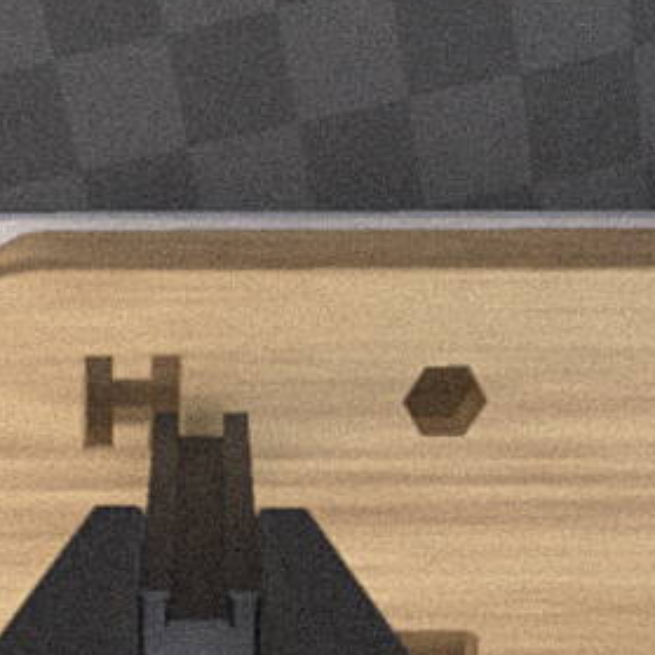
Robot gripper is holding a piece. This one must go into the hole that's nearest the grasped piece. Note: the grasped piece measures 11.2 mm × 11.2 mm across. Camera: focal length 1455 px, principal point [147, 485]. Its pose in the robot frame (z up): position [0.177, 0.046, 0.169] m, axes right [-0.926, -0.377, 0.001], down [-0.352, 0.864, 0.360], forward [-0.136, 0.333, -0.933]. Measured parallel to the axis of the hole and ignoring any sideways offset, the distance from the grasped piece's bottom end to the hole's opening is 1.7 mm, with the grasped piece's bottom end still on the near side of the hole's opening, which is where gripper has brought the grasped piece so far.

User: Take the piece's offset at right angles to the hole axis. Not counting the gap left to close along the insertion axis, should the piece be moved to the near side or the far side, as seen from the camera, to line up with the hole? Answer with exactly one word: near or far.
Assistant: near

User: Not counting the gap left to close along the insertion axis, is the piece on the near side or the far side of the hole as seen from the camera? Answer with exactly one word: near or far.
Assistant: far

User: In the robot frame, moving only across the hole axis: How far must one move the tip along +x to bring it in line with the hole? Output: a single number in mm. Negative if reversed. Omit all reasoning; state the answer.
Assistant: +10.0

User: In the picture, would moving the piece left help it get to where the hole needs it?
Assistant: Yes

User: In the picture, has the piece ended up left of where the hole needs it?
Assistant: No

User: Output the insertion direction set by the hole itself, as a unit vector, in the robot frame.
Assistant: [0.00, 0.00, -1.00]

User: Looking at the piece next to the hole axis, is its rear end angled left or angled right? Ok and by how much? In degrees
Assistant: 2.3° left

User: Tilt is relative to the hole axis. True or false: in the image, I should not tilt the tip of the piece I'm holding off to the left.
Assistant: False

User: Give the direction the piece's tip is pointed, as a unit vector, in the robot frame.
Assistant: [-0.02, -0.05, -1.00]

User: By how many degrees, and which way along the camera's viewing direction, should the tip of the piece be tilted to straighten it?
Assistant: 2.3° away from the camera

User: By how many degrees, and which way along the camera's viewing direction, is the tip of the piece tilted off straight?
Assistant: 2.3° toward the camera

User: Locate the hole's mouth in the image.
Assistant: [132, 402]

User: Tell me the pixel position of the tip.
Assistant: [201, 453]

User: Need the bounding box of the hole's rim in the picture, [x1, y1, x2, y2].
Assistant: [83, 356, 180, 447]

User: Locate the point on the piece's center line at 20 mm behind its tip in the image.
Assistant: [200, 522]

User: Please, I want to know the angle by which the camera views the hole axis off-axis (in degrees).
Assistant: 17.8

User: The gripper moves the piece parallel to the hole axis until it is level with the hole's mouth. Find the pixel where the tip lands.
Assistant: [200, 448]
